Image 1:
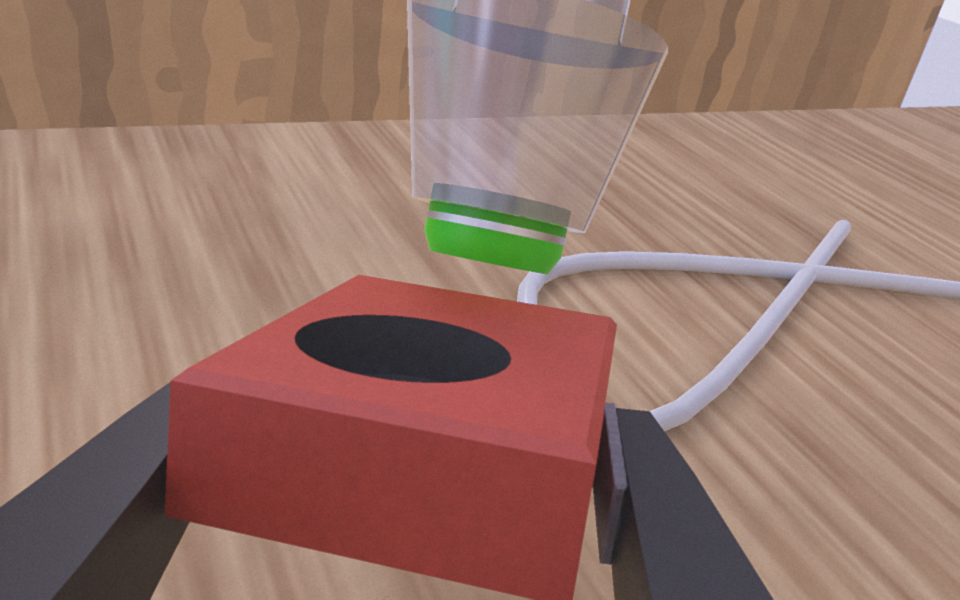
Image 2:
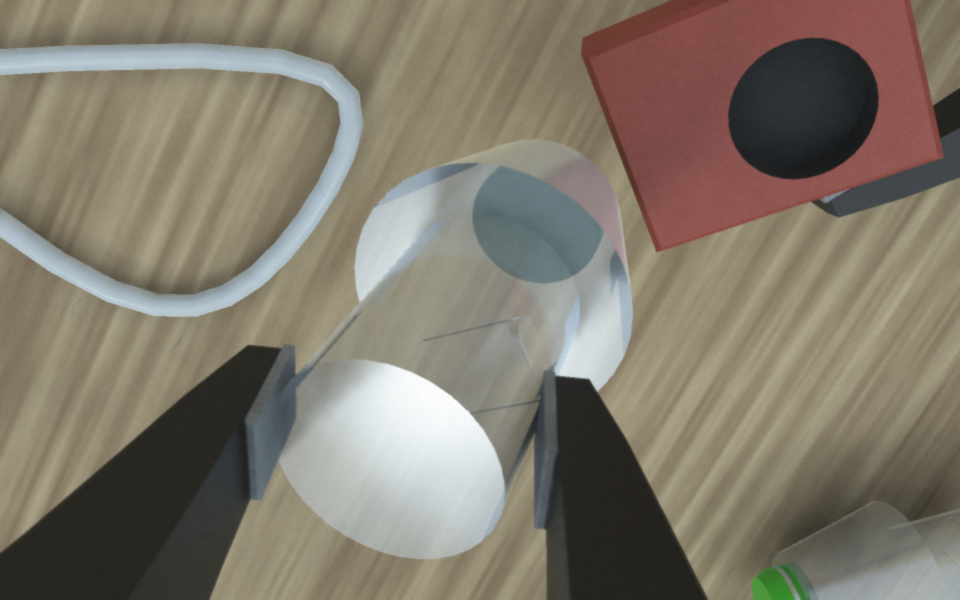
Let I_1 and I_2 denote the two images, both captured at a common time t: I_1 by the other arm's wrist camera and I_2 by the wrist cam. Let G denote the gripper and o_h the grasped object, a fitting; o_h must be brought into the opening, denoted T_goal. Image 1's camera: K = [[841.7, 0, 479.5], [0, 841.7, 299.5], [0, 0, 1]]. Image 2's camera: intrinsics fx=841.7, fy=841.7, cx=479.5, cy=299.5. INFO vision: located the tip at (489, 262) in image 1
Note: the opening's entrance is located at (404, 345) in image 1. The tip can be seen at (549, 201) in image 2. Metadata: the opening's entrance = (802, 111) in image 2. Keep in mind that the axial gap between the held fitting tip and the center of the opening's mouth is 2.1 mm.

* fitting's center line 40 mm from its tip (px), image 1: (536, 29)
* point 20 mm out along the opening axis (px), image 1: (423, 175)
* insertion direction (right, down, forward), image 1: [-0.13, 0.96, 0.24]
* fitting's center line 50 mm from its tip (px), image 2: (466, 334)
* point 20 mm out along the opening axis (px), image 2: (828, 145)
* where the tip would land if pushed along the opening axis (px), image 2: (550, 197)
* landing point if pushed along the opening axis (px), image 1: (487, 274)
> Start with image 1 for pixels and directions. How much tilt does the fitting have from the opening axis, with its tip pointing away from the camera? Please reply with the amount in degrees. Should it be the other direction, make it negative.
-9.8
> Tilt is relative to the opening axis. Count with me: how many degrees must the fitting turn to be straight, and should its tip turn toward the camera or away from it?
9.8 degrees, away from the camera.
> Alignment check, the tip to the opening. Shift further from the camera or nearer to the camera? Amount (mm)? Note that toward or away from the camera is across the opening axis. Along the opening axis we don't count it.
nearer, 46.5 mm
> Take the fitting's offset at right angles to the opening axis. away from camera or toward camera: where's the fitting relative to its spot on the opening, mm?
away from camera, 46.5 mm
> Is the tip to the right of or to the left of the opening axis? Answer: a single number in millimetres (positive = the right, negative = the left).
10.3
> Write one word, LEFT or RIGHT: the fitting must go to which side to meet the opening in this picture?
LEFT
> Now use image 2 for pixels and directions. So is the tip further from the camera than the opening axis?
yes
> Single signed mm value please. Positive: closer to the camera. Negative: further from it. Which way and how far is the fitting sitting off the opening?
-4.5
